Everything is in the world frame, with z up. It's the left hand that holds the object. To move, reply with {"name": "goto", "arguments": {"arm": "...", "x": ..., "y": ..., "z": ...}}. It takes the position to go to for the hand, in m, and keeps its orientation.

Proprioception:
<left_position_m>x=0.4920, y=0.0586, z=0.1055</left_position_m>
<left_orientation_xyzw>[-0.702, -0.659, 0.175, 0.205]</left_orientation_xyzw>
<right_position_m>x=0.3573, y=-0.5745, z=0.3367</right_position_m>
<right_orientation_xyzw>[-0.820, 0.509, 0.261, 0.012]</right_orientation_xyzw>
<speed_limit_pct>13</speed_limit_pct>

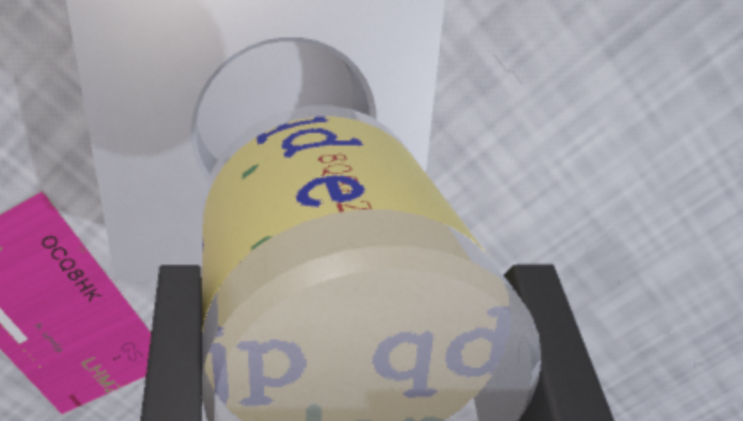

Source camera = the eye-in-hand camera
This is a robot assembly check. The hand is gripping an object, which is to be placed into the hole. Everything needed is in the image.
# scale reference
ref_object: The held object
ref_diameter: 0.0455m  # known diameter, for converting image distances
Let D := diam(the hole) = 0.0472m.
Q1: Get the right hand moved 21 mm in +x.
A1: {"name": "goto", "arguments": {"arm": "right", "x": 0.3783, "y": -0.5745, "z": 0.3367}}
